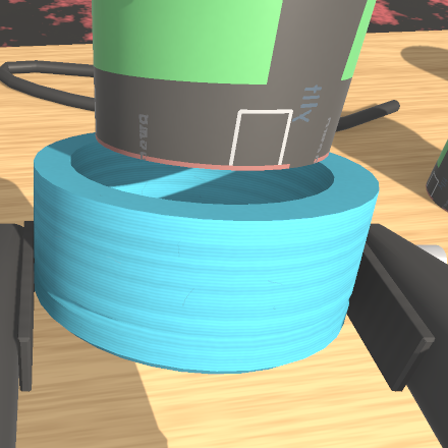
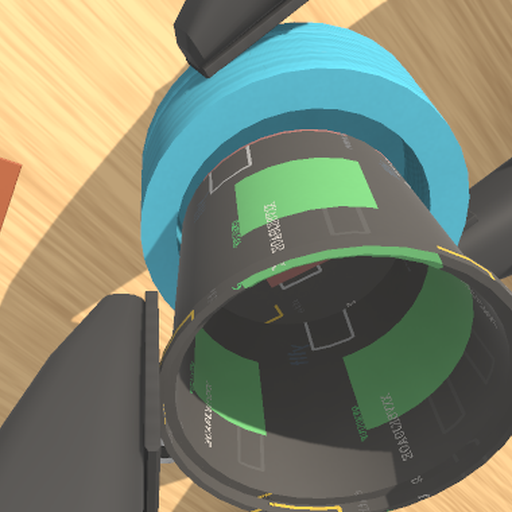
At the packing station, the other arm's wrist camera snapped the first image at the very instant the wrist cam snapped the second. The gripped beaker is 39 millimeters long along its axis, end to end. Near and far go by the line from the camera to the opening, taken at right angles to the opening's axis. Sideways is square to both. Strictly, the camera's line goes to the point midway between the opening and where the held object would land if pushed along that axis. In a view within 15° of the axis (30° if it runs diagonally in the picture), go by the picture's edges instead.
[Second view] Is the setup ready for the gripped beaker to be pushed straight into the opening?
Yes. It's lined up and straight, so push it straight in.
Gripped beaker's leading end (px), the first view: [207, 139]
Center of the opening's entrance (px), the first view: [195, 162]
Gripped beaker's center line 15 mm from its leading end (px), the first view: [219, 41]
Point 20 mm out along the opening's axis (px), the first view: [211, 31]
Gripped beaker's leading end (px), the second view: [294, 236]
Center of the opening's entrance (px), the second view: [301, 229]
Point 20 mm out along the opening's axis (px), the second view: [323, 300]
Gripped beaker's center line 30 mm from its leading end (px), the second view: [327, 357]
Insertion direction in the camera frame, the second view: [0.02, -0.63, 0.78]
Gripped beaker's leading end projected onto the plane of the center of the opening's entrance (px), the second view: [291, 225]
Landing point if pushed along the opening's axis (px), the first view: [204, 160]
